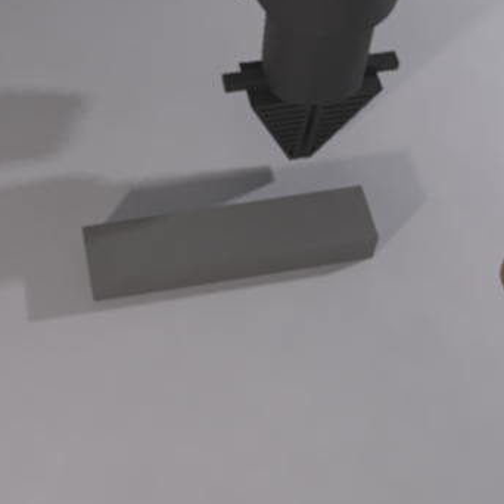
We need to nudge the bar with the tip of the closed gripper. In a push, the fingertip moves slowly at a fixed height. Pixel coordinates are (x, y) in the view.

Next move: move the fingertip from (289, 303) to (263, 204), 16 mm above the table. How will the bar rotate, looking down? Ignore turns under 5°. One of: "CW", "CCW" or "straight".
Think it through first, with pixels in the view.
In the view, it goes mostly up.
The center of mass is at (229, 242). Projected to the push's height, it's at (229, 237).
The push's line passes right of the center of mass.
Pushing up, right of the center of mass, turns it counterclockwise.
Answer: CCW
